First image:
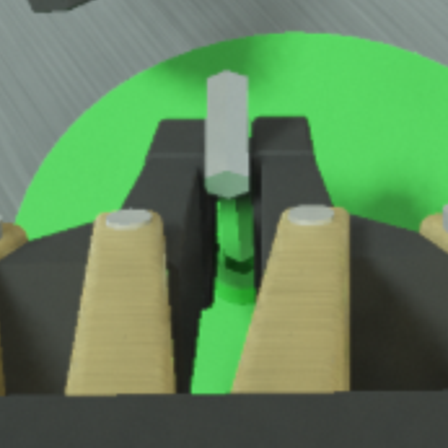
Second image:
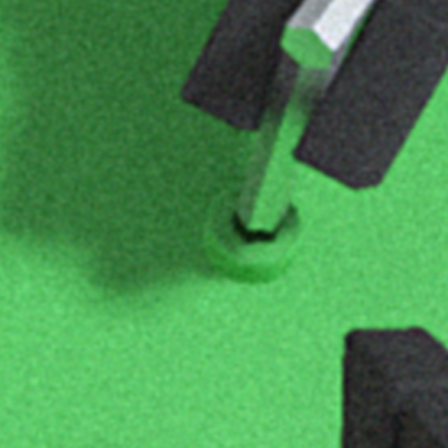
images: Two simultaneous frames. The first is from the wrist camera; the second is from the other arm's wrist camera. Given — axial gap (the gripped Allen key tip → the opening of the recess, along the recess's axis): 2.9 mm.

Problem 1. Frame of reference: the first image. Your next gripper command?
Roll the gripped Allen key 7° anticlockwise, as seen from its upper end. Then push it straight in.
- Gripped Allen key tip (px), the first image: (240, 246)
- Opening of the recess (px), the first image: (242, 256)
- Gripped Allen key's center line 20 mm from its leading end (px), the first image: (234, 175)
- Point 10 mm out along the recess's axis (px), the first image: (239, 223)
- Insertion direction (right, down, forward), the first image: [0.06, 0.63, 0.78]
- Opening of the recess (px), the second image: (256, 222)
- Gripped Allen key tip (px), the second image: (259, 212)
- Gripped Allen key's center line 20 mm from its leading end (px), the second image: (290, 119)
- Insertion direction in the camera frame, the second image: [0.02, 0.44, 0.90]
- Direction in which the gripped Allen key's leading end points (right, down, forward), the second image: [0.01, 0.44, 0.90]
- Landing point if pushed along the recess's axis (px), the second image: (256, 223)
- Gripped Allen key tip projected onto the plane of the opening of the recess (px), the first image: (241, 255)
